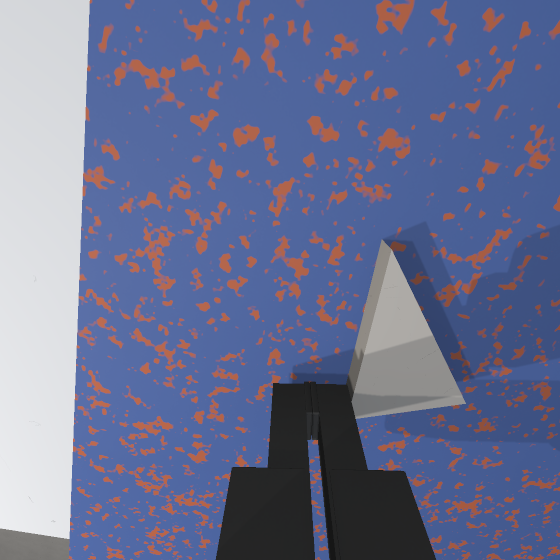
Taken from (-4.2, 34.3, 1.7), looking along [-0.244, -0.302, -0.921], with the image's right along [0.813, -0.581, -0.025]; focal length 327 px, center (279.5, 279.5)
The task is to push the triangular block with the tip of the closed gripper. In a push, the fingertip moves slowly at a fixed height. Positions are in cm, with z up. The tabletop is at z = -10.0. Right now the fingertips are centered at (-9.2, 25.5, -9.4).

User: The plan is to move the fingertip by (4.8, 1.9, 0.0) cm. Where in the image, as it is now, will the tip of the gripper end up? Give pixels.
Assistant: (386, 304)

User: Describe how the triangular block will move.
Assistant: It slides, and turns clockwise by about 10° (seen from above).

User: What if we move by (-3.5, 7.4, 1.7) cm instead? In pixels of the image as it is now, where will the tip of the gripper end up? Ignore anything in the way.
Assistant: (106, 334)
